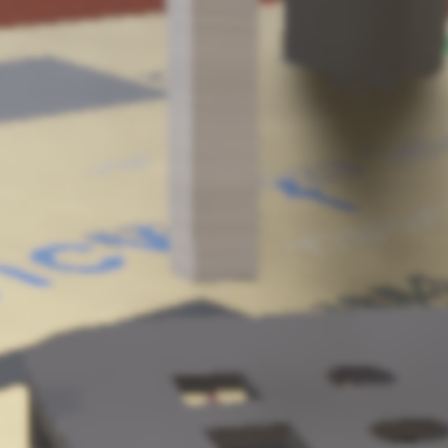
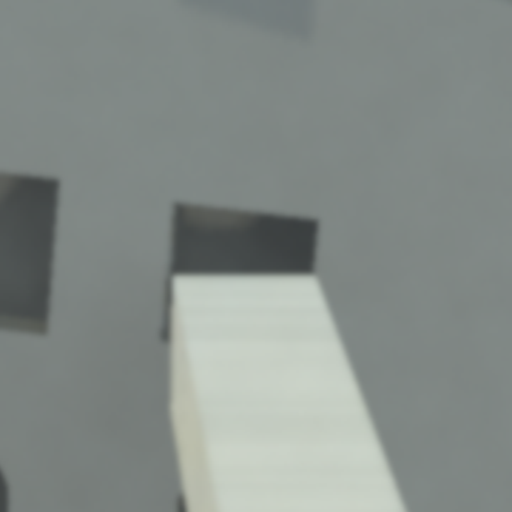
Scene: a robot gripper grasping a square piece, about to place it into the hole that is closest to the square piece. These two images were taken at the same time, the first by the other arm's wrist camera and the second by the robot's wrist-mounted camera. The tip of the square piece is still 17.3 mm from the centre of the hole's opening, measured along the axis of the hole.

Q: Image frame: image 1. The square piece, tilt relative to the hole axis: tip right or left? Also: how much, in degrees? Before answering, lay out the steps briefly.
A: Tip at [213, 278]
30 mm back along its center line: [213, 80]
If it were straight, that would be at [222, 85]
The difference has a component of 9.1 px left
At about 6.93 px/mm, that's 9.1 / 6.93 = 1.3 mm
Its back end leans asin(1.3 / 30) = 2° that way, so its tip points right
=> 2 degrees right
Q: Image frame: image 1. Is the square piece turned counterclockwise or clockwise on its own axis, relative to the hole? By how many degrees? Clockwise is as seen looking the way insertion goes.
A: 4 degrees counterclockwise
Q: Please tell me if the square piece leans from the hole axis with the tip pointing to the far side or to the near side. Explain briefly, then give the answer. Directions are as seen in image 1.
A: If it were straight, the square piece would be seen about 71° from end-on
It's seen about 81° from end-on
Its back end leans 81 - 71 = 10° to the far side, so its tip points to the near side
=> near side
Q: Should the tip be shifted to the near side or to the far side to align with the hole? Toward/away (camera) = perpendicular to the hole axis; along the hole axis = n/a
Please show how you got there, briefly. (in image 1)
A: Image 1: tip at [213, 278], hole at [216, 387]
Image 2: tip at [242, 342], hole at [238, 281]
Let g be the gap along the axis, d the offset away from image 1's camera, and s the offset to the right in image 1
s ≈ -1.1 mm
In image 1 it looks 16.6 mm out along the axis: 0.93 g + 0.37 d = 16.6
In image 2 it looks 1.6 mm across the axis (right is positive): 1.0 d - 0.09 s = 1.6
Solving: g = 17.3 mm, d = 1.5 mm
=> near side
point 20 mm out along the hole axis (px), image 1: [221, 265]
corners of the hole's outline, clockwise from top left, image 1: [168, 375], [242, 371], [264, 398], [188, 404]
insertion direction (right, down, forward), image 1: [-0.13, 0.92, 0.37]
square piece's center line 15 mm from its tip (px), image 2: [261, 415]
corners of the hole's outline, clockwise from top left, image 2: [172, 201], [319, 219], [304, 360], [160, 341]
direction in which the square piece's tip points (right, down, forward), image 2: [0.01, -0.20, 0.98]
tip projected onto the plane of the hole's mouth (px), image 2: [261, 276]
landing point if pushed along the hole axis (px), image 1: [209, 383]
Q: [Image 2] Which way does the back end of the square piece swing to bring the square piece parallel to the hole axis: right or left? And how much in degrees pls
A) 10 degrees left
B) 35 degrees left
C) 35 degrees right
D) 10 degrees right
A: A
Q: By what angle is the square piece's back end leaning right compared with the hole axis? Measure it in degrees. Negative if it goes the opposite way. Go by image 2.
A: 10
